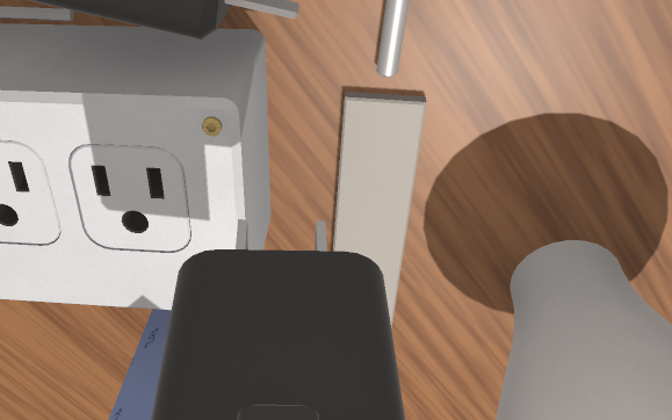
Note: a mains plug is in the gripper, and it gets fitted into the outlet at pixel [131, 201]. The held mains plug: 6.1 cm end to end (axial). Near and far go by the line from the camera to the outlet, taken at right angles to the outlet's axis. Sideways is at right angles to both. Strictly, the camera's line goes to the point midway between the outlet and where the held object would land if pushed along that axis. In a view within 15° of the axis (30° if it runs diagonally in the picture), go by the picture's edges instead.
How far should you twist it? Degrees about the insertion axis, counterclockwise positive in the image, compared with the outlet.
+2
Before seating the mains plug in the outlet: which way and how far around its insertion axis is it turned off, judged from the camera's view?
clockwise 2°
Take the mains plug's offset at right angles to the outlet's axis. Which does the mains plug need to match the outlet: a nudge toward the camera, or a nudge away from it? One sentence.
It needs a nudge away from the camera.
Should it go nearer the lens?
No
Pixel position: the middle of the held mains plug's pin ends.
x=281, y=256
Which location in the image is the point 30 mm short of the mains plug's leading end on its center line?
x=278, y=399
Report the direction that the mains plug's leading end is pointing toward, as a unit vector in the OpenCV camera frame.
[0.01, -0.65, 0.76]
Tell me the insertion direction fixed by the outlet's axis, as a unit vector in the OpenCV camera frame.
[0.11, -0.59, 0.80]
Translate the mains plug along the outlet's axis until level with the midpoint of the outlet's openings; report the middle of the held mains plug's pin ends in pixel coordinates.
x=300, y=154
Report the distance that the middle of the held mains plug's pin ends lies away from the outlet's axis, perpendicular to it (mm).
41.7 mm
